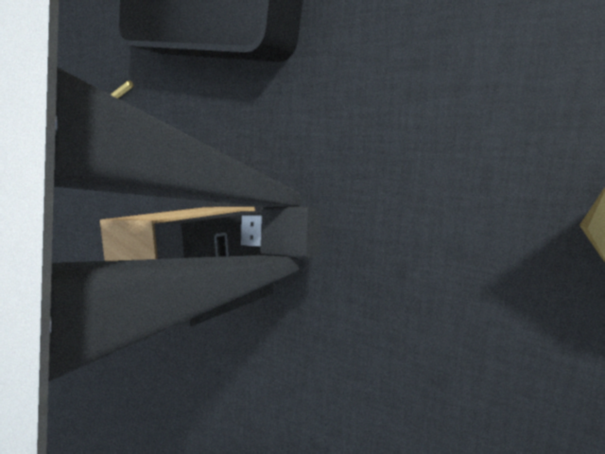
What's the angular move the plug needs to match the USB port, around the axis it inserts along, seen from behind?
9 degrees counterclockwise
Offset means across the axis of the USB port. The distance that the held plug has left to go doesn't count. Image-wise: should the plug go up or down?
Down
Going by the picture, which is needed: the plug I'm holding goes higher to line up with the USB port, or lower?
lower
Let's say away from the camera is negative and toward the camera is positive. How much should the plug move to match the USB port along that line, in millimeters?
+3.3 mm
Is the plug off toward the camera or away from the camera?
away from the camera
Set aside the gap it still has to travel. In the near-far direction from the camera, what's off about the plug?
It's too far from the camera.
